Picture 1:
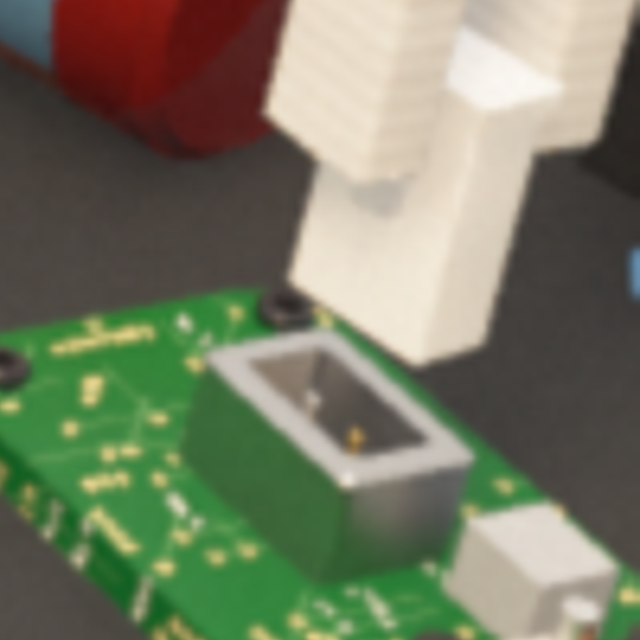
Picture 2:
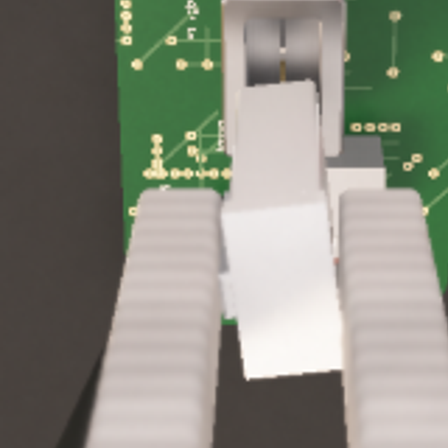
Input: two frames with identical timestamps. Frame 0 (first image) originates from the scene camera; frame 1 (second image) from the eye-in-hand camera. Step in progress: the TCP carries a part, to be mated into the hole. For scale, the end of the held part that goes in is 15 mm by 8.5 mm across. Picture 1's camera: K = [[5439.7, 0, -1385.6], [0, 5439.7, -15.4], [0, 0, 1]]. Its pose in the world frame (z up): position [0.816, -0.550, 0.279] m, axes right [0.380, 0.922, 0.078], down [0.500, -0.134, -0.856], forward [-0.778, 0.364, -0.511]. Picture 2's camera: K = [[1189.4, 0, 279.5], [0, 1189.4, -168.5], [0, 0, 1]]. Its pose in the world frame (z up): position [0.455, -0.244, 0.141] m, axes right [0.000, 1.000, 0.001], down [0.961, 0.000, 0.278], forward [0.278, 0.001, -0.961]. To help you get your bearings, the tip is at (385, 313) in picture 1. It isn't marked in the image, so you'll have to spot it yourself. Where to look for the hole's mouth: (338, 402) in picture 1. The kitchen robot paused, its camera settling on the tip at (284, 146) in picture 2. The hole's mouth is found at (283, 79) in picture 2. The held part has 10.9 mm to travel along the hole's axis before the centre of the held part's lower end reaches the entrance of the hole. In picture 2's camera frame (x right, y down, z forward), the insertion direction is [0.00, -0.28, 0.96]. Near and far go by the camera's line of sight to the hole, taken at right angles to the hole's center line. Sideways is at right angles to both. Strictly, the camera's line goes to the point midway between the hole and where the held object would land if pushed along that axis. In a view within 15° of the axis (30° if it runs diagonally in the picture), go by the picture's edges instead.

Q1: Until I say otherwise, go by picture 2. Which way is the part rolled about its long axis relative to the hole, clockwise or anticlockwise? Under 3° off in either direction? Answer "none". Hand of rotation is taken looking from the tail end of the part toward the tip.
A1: Anticlockwise
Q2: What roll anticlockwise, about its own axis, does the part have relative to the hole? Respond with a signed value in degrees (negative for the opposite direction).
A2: 7
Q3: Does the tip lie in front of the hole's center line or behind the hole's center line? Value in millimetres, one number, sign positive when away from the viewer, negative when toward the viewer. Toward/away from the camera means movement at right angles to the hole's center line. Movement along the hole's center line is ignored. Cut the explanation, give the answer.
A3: 2.2
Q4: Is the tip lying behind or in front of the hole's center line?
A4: Behind
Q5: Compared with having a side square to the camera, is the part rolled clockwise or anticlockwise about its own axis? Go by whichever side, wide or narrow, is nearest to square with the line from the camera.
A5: Anticlockwise
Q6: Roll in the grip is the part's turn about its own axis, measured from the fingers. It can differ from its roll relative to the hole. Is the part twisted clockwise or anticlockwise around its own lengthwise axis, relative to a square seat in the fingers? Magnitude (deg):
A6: 7° anticlockwise
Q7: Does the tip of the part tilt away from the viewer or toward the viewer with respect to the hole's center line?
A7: Away
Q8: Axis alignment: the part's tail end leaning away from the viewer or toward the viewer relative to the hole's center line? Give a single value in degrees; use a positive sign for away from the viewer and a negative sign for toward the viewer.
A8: -2
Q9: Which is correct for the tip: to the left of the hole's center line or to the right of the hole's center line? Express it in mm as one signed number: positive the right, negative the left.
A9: 0.0
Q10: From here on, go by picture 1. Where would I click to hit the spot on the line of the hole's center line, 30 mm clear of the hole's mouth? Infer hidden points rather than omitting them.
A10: (423, 112)
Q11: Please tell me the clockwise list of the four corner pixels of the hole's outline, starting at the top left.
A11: (242, 361), (324, 345), (436, 443), (352, 460)
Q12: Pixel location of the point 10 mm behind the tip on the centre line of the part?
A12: (410, 213)
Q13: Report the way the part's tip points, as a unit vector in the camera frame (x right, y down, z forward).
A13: [-0.06, 0.87, 0.48]
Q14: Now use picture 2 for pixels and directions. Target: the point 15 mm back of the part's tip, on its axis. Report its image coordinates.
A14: (284, 223)
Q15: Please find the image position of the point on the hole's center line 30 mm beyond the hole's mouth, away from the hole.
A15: (284, 235)
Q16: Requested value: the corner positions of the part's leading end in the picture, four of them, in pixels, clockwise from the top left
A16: (236, 87), (315, 78), (331, 203), (253, 211)
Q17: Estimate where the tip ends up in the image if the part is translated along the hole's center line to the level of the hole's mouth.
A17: (283, 96)
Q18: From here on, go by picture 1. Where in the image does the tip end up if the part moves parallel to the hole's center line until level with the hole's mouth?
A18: (354, 415)
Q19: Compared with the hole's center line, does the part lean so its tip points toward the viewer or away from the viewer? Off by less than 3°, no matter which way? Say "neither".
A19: neither
